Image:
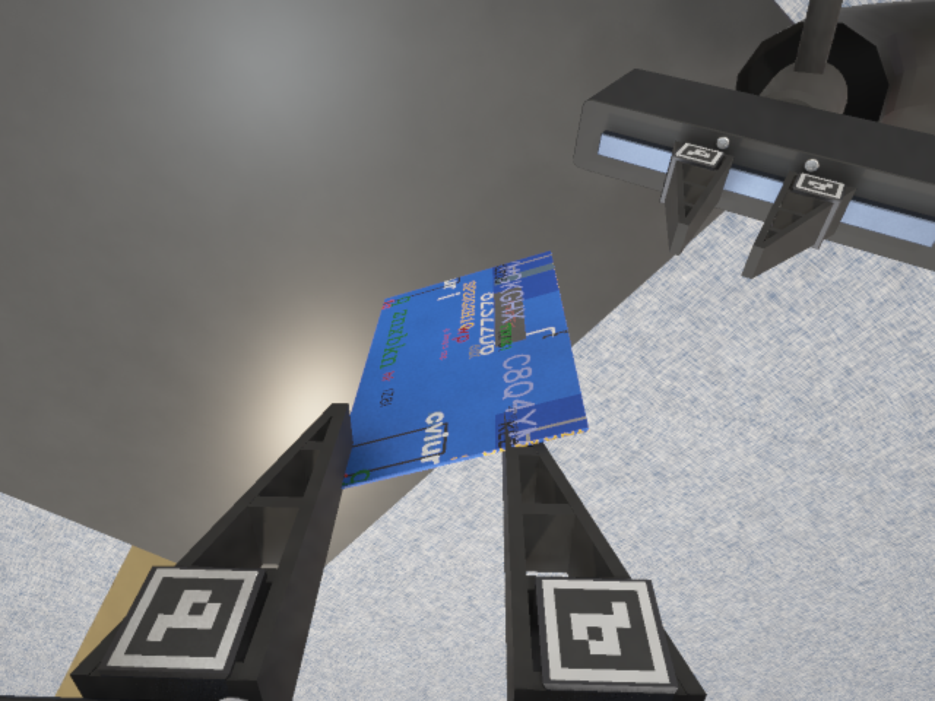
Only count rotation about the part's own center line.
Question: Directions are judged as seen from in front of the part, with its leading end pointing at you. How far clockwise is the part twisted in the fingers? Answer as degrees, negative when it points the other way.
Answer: 19

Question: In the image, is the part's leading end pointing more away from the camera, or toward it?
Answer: Away

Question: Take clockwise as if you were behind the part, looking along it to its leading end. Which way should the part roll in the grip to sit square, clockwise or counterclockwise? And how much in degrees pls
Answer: Clockwise, 19°

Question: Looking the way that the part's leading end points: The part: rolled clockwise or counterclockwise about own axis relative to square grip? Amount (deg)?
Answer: Counterclockwise, 19°
